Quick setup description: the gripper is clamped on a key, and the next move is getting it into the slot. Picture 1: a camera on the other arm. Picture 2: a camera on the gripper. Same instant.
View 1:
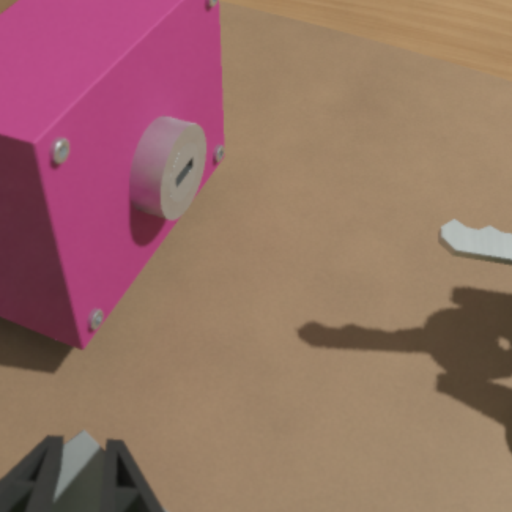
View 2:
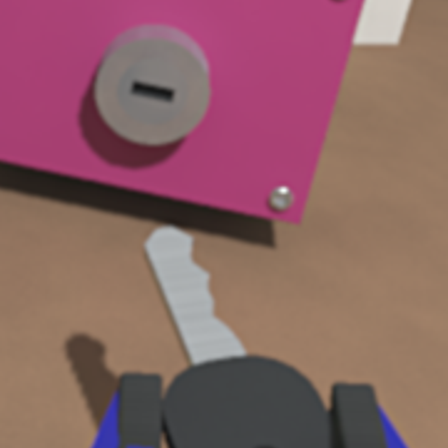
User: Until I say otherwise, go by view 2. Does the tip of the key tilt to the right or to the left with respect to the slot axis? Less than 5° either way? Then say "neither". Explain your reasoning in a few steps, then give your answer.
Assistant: Tip at [163, 233]
30 mm back along its center line: [226, 380]
If it were straight, that would be at [161, 345]
The difference has a component of 67.1 px to the right
At about 7.55 px/mm, that's 67.1 / 7.55 = 8.9 mm
Its tail end leans asin(8.9 / 30) = 17° that way, so its tip points to the left
Answer: Left
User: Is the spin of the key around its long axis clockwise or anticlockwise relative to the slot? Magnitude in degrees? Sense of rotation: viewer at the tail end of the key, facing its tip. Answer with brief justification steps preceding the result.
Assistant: Across its tip, its midline runs from [156, 234] to [170, 232]
Matched to the slot, that would run from [156, 233] to [170, 234]
So it's rolled about 10° anticlockwise
Answer: 10° anticlockwise
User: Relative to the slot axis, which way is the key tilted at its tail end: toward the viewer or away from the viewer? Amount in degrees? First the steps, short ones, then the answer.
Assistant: Tip at [163, 233]
30 mm back along its center line: [226, 380]
If it were straight, that would be at [161, 345]
The difference has a component of 41.3 px away from the viewer
At about 6.57 px/mm, that's 41.3 / 6.57 = 6.3 mm
Its tail end leans asin(6.3 / 30) = 12° that way, so its tip points toward the viewer
Answer: 12° away
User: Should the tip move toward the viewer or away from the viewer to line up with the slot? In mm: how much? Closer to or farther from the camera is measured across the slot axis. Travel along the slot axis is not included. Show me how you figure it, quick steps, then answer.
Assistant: View 2: tip at [163, 233], slot at [152, 91]
View 1: tip at [439, 234], slot at [184, 172]
Let g be the gap along the axis, d the offset away from view 2's camera, and s the offset to the right in view 2
s ≈ 2.5 mm
In view 2 it looks 21.5 mm out along the axis: 0.38 g + 0.92 d - 0.01 s = 21.5
In view 1 it looks 53.7 mm out along the axis: 0.92 g + 0.32 d + 0.22 s = 53.7
Solving: g = 58.0 mm, d = -0.5 mm
Answer: 0.5 mm away
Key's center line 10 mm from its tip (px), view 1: [484, 242]
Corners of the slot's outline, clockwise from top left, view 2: [133, 80], [175, 89], [172, 103], [129, 93]
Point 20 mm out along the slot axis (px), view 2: [151, 134]
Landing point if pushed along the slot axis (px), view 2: [165, 88]
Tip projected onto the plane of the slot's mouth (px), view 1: [188, 162]
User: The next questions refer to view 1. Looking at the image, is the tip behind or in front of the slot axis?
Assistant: Behind
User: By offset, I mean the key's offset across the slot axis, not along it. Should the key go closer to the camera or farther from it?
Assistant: Closer
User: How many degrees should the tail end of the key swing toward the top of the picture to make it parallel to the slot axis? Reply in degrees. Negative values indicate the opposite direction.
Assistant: -7
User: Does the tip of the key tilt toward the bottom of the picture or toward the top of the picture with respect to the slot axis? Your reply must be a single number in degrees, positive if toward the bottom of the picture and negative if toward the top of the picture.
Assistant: 7
